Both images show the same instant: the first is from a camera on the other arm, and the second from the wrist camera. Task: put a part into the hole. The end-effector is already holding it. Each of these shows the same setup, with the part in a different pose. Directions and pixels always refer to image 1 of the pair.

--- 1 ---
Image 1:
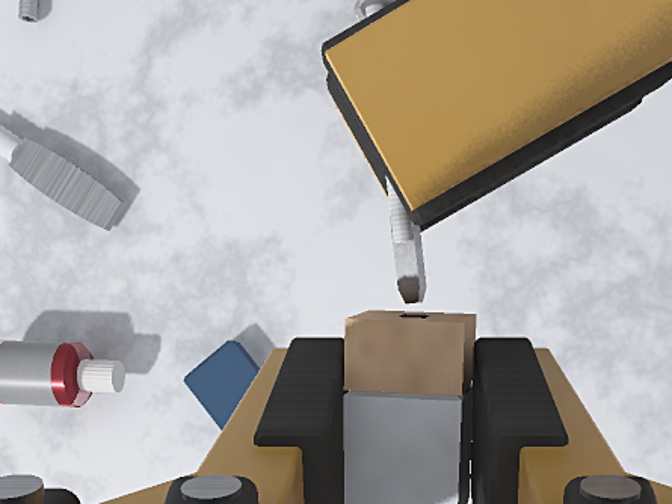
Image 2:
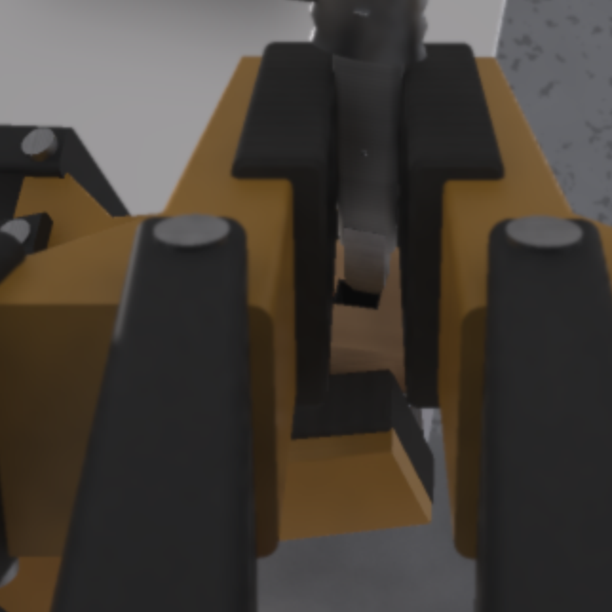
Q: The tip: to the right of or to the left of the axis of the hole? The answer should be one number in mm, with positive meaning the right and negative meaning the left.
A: 0.0
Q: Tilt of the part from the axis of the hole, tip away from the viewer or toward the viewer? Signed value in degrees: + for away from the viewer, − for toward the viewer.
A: -4
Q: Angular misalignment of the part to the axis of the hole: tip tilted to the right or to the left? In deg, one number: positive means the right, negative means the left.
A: 8
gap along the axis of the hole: 1.4 mm

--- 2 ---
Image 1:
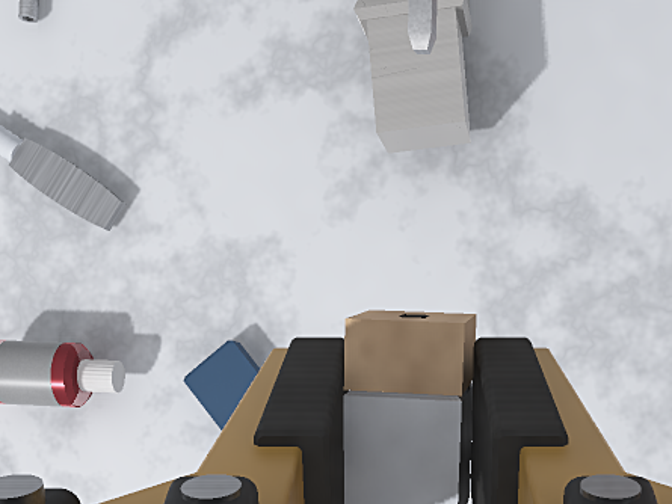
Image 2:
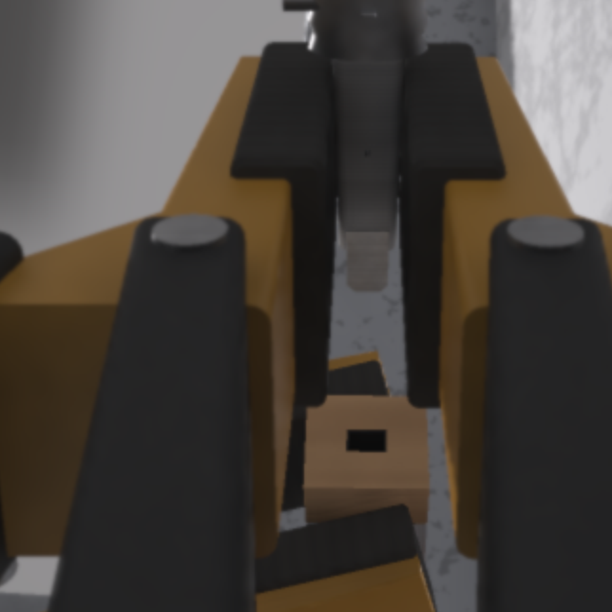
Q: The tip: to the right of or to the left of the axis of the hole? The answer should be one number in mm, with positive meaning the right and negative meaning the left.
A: 0.0
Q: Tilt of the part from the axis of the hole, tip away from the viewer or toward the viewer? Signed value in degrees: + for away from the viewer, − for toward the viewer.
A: 0
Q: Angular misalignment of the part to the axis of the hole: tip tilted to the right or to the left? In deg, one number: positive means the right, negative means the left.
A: 0
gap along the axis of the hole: 29.0 mm

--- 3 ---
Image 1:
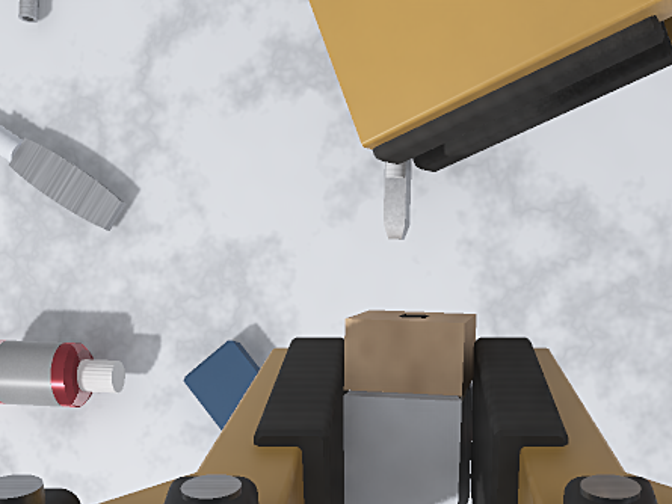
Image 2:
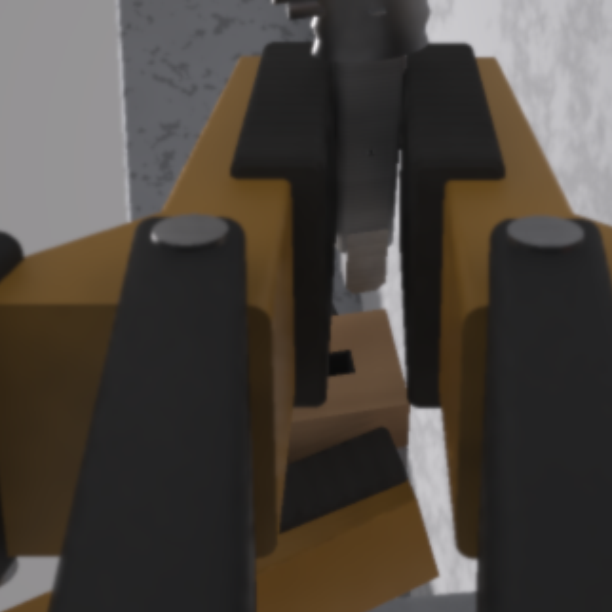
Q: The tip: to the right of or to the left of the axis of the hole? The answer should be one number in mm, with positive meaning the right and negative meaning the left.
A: -2.3
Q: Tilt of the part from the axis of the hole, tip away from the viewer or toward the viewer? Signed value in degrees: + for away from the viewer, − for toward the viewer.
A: -1
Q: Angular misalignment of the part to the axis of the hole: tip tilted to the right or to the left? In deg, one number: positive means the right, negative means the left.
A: 0
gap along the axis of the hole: 8.7 mm

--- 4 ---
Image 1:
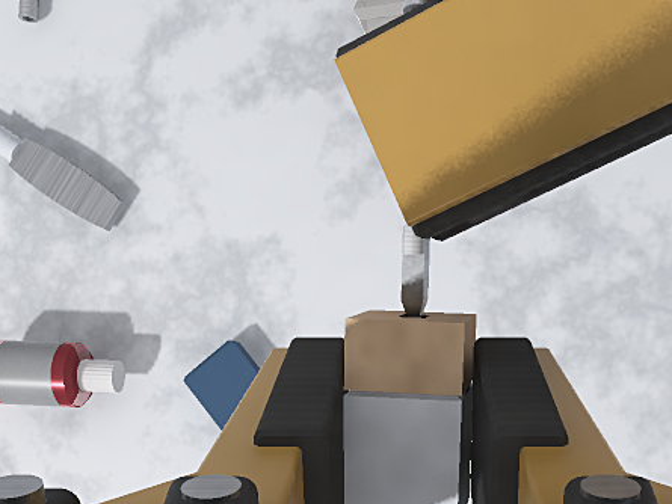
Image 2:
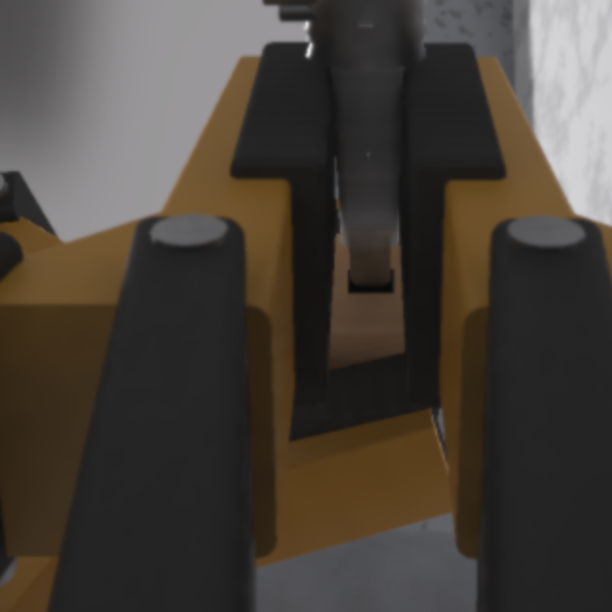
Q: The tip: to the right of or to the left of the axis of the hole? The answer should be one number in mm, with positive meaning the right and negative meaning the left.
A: 0.0
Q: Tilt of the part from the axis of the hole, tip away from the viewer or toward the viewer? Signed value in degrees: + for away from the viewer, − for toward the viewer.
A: 0
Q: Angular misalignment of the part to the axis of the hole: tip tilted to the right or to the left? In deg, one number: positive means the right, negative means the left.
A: 0
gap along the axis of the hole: 0.2 mm

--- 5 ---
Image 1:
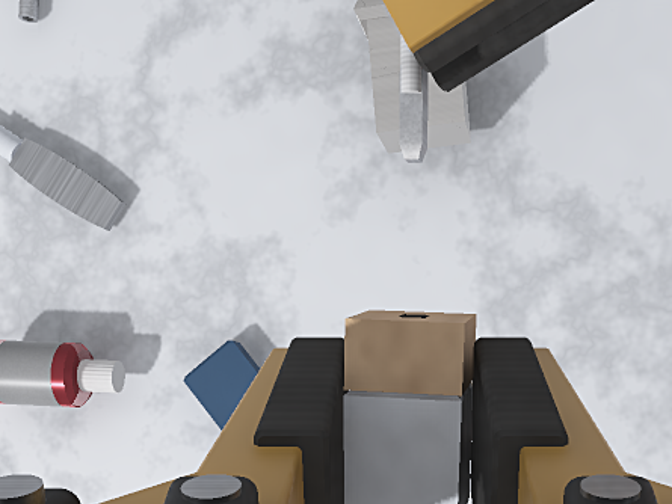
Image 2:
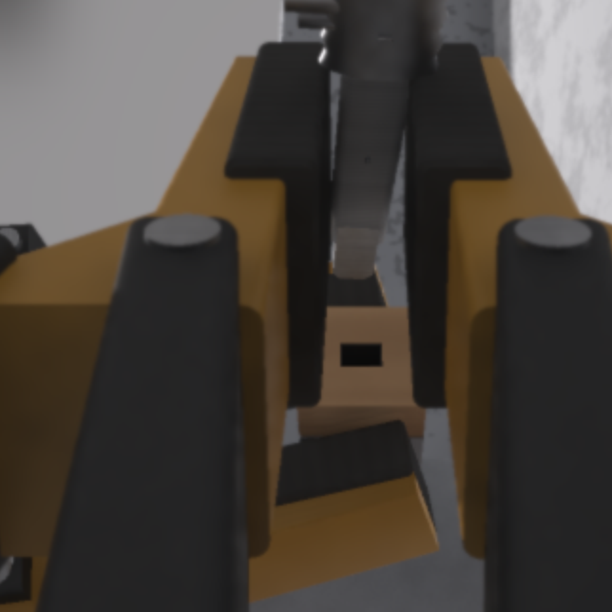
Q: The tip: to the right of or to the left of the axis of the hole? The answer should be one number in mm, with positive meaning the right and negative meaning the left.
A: -0.6
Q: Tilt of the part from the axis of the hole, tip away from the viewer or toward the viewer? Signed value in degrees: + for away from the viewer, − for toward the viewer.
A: -5
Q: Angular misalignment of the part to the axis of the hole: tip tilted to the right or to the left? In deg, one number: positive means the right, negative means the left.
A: 1
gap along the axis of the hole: 17.3 mm

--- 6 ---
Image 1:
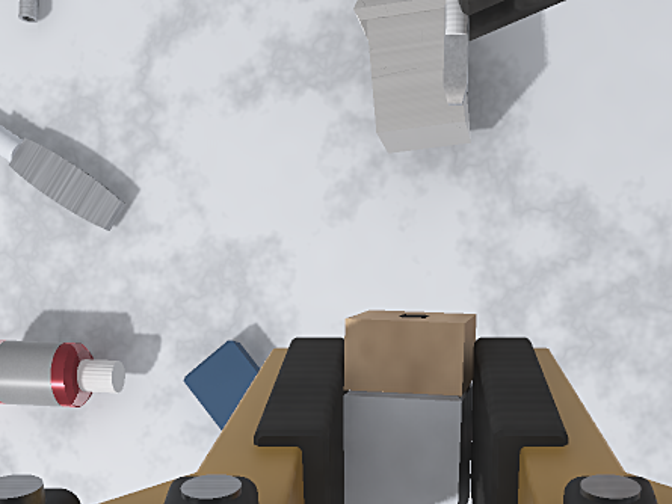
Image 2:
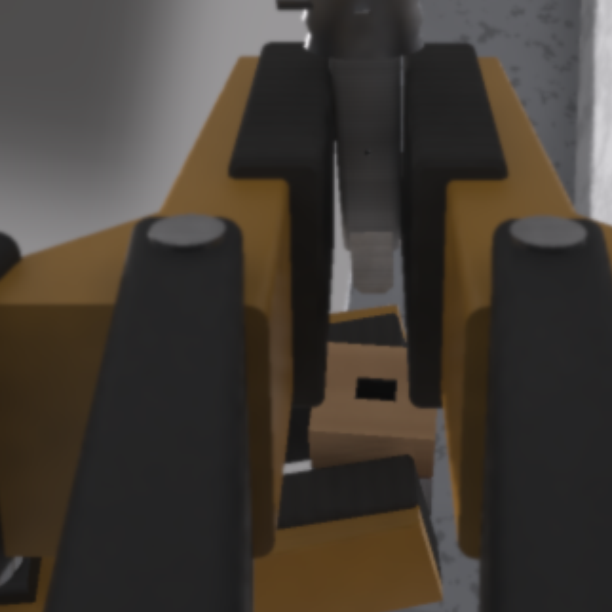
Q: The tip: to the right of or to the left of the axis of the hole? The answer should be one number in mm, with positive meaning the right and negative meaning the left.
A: 3.9
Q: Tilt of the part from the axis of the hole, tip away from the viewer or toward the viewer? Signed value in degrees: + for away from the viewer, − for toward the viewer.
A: 1
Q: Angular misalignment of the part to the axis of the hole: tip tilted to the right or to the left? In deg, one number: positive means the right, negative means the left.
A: 1
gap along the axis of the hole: 23.5 mm
